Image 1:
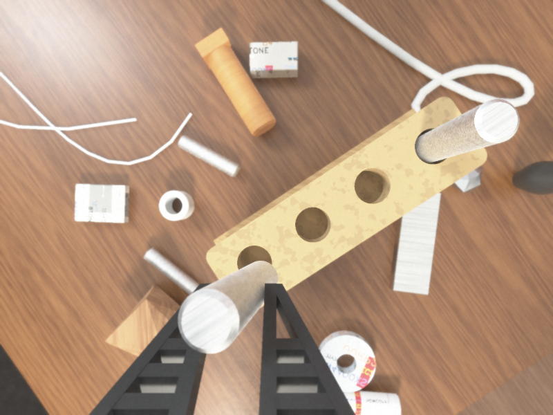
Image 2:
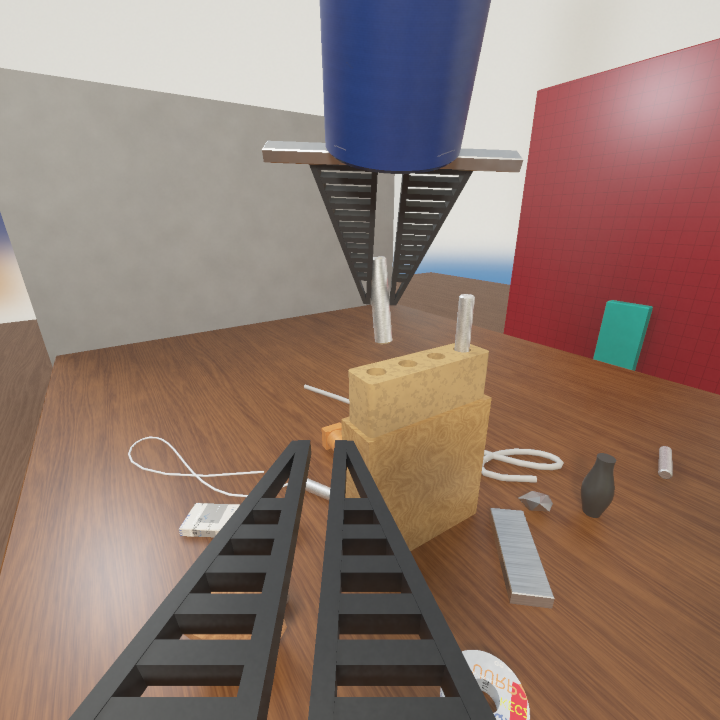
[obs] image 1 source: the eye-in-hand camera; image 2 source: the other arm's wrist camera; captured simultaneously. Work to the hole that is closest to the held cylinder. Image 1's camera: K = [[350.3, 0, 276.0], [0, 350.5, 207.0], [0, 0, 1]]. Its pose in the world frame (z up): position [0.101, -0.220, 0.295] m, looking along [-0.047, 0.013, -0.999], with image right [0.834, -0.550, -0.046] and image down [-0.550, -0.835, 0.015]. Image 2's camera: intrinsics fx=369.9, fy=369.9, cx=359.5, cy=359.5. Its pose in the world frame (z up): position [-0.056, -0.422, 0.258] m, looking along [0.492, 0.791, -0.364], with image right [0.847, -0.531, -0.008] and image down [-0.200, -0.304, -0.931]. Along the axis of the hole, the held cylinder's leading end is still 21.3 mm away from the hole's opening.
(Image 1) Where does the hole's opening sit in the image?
(254, 263)
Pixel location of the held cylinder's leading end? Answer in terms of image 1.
(261, 277)
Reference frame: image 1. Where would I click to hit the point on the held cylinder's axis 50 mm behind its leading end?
(213, 317)
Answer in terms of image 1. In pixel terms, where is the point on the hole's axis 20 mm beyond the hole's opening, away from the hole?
(247, 273)
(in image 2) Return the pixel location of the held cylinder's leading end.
(383, 342)
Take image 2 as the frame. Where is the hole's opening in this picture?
(376, 371)
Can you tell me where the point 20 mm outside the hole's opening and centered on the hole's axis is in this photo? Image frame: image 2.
(376, 343)
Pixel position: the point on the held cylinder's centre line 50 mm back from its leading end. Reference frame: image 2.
(377, 263)
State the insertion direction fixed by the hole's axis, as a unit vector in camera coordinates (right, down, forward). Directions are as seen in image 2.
[0.01, 0.93, 0.36]
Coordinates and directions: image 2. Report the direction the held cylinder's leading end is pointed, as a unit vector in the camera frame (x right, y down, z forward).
[0.10, 0.95, 0.30]
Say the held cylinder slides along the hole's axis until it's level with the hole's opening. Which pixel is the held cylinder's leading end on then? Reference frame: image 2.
(383, 372)
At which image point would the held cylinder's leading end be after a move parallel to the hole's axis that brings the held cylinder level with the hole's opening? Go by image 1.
(266, 266)
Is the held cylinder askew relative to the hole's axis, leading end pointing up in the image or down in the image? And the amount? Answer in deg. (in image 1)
down, 3.8°
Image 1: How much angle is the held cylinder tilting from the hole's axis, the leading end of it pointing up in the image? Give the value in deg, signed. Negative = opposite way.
-3.8
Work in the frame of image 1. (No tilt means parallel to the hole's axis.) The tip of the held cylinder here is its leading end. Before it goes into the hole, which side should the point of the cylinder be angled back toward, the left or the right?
It should be angled back toward the left.
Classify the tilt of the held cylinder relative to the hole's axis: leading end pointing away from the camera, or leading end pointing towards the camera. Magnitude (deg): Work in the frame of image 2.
towards, 3.7°
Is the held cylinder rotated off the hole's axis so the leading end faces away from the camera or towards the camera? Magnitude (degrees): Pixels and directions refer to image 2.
towards, 3.7°
